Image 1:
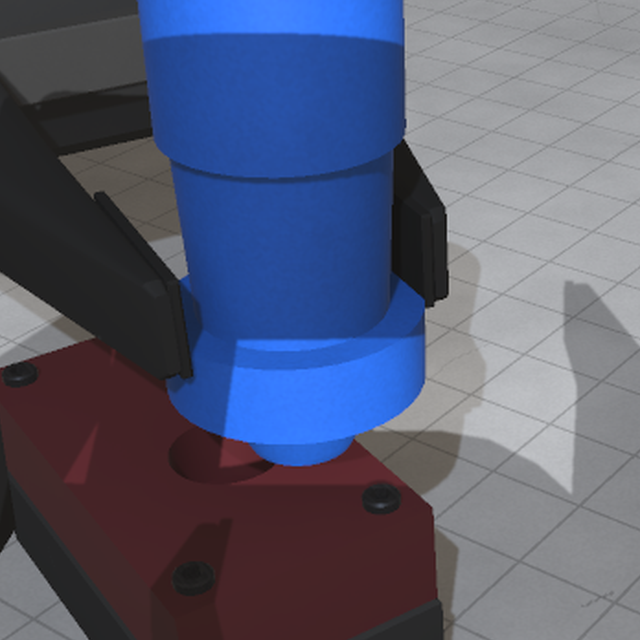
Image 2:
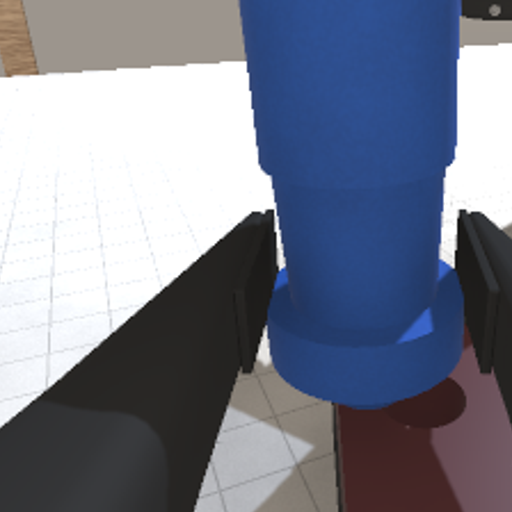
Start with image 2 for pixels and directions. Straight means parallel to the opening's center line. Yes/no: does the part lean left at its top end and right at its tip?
yes
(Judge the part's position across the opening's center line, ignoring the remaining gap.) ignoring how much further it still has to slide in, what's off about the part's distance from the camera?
it's too far
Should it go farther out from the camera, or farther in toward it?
Farther in toward the camera, 3.0 mm.
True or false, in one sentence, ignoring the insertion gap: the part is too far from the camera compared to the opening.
True, it is too far from the camera.
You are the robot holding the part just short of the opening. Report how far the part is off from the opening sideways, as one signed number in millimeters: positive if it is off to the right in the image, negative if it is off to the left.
-11.4 mm
